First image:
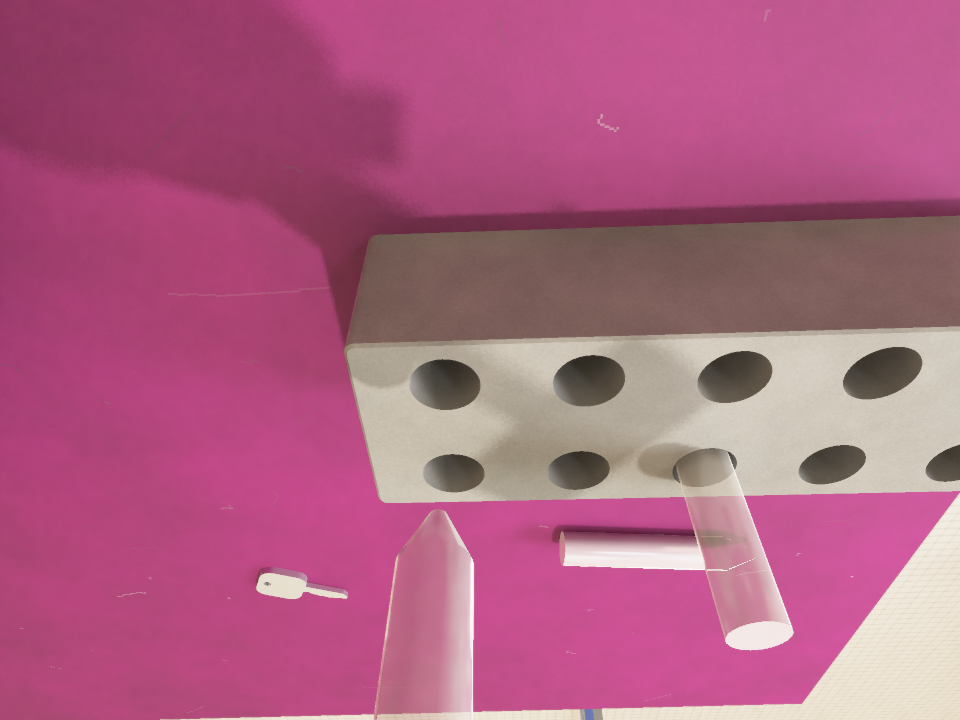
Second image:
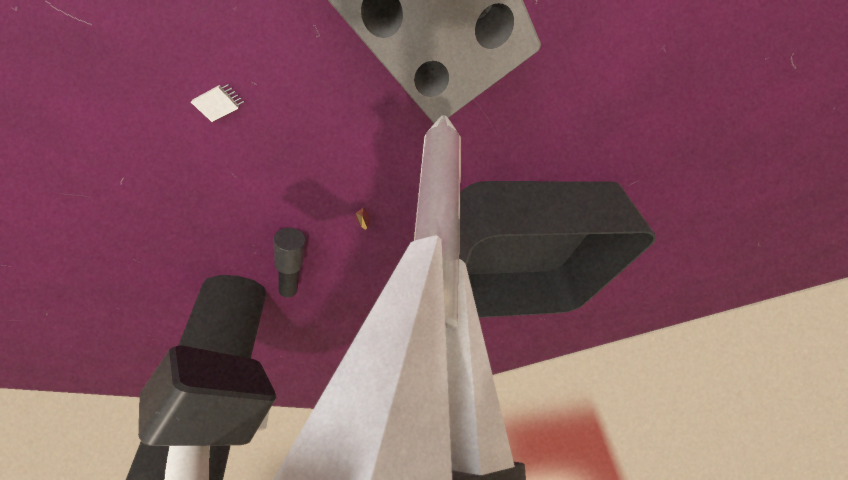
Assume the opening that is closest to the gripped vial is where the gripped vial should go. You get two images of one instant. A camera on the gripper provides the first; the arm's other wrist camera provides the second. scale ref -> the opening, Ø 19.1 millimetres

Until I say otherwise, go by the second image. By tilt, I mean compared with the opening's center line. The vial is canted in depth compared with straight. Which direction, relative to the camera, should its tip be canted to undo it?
Away from the camera
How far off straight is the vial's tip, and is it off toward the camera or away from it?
4°, toward the camera
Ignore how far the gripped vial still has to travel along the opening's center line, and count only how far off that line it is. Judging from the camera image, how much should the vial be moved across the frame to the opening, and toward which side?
1.2 mm toward the left
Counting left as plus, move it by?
1.2 mm
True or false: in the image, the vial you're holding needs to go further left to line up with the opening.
True
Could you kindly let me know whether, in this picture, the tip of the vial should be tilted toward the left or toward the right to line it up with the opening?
The tip should be tilted toward the left.
